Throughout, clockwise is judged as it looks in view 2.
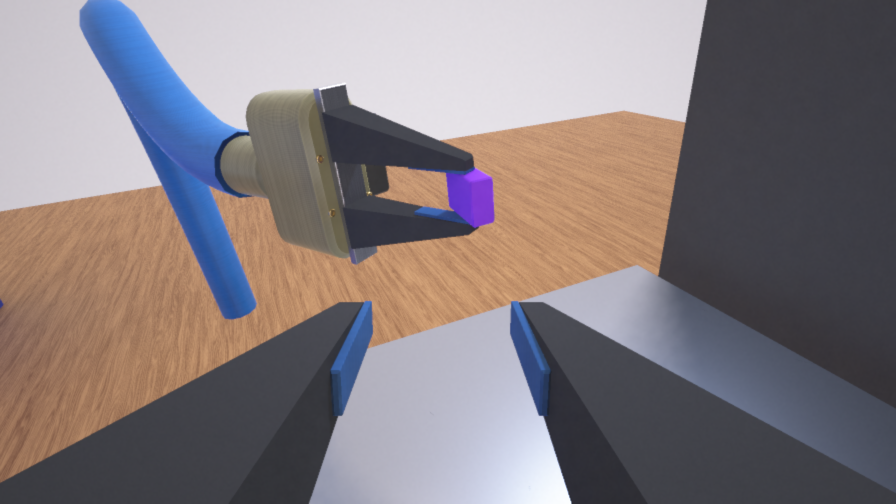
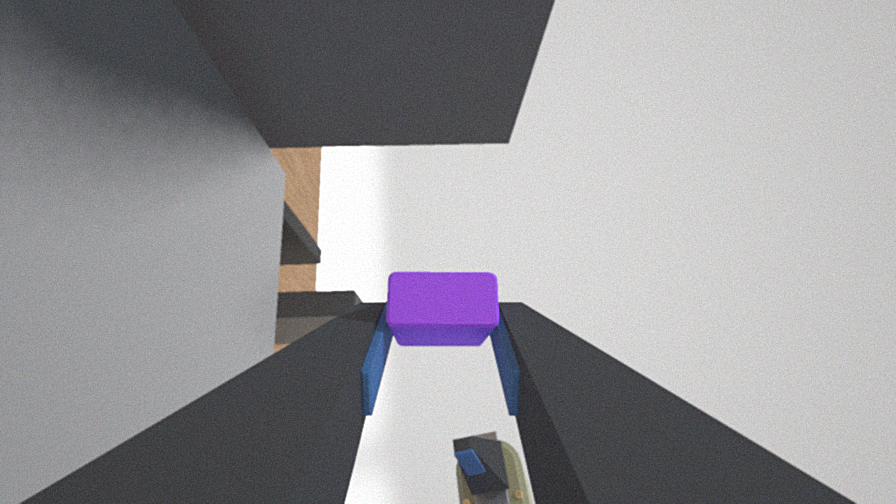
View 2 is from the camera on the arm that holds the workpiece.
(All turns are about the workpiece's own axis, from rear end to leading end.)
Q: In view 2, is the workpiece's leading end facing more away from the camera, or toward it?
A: away
